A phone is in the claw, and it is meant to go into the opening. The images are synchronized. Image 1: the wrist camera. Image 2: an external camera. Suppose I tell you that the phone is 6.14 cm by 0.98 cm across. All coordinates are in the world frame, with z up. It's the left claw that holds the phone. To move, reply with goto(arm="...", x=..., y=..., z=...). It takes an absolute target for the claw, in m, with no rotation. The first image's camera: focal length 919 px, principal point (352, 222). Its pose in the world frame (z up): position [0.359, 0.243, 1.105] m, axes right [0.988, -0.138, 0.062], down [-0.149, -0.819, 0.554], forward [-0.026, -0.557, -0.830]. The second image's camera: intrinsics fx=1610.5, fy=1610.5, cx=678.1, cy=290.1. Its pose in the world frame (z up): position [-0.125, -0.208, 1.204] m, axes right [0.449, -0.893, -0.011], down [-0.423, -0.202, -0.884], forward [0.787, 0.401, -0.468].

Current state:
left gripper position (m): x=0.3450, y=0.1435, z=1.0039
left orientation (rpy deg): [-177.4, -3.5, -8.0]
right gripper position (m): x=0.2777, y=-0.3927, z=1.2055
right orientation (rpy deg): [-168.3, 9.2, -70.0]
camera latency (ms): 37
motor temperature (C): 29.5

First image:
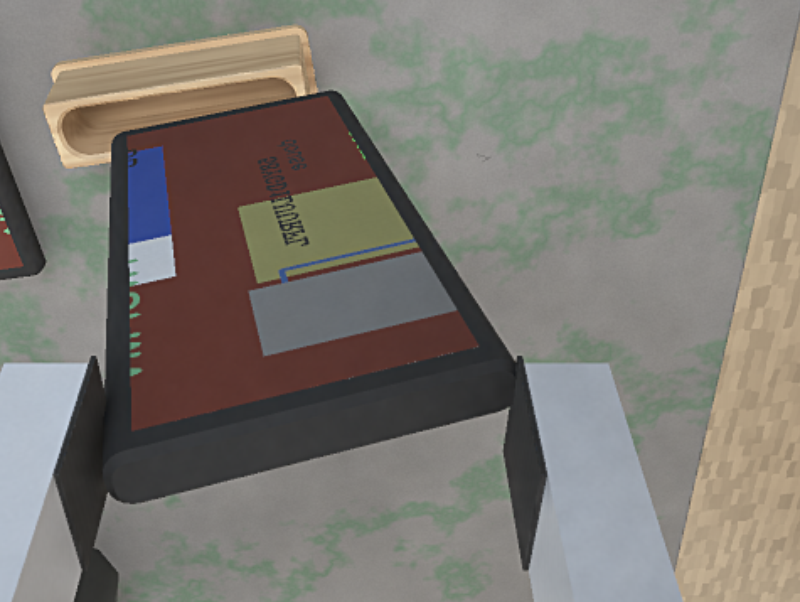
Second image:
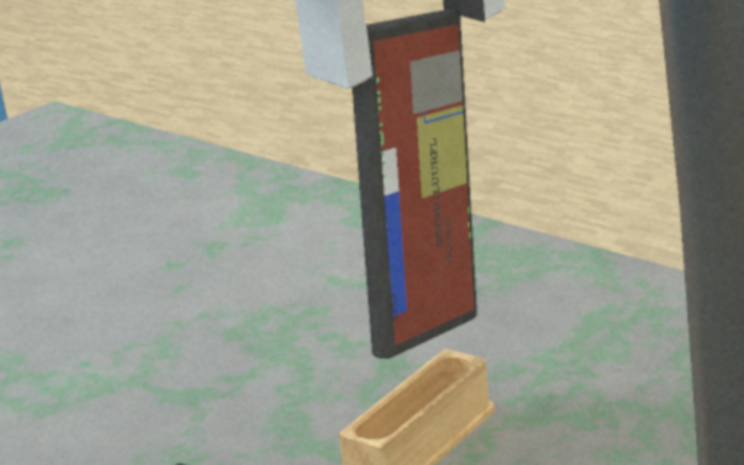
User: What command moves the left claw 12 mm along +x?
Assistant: goto(arm="left", x=0.3570, y=0.1435, z=1.0039)
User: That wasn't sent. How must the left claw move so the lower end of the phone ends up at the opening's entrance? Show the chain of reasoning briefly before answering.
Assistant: Now at x=0.3450, y=0.1435, z=1.0039
Move by x=-0.0161, y=-0.0038, z=-0.0171
x: 0.3450 - 0.0161 = 0.3289
y: 0.1435 - 0.0038 = 0.1397
z: 1.0039 - 0.0171 = 0.9868
Answer: goto(arm="left", x=0.3289, y=0.1397, z=0.9868)
